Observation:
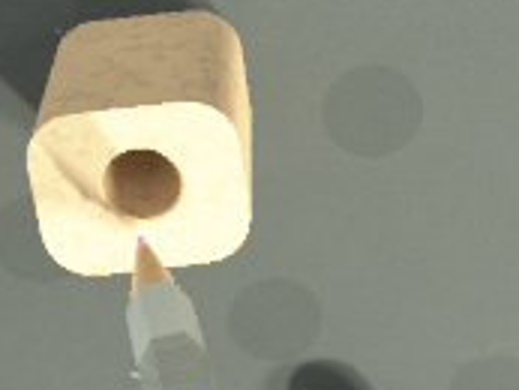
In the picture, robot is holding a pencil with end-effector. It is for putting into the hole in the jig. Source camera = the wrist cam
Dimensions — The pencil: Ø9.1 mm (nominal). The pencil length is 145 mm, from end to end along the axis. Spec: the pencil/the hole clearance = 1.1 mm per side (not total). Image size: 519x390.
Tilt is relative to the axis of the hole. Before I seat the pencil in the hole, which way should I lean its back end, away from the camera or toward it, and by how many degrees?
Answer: Toward the camera, by 2 degrees.

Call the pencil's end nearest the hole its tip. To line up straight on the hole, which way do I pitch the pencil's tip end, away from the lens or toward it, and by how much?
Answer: Away from the lens, 2°
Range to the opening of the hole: 24.3 cm
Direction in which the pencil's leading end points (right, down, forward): [-0.27, -0.50, 0.82]
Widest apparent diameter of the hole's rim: 79 px
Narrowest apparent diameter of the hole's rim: 70 px
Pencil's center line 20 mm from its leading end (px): (159, 312)
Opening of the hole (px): (141, 185)
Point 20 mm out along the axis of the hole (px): (132, 248)
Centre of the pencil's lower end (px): (140, 237)
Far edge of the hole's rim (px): (136, 219)

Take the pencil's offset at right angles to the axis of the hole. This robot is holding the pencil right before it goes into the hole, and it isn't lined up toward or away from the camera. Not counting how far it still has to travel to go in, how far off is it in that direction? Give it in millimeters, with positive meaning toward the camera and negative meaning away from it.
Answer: -7.5 mm

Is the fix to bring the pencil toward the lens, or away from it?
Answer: Toward the lens, 7.5 mm.
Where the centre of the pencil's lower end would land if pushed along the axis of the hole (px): (141, 231)
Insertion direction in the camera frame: [-0.09, -0.45, 0.89]
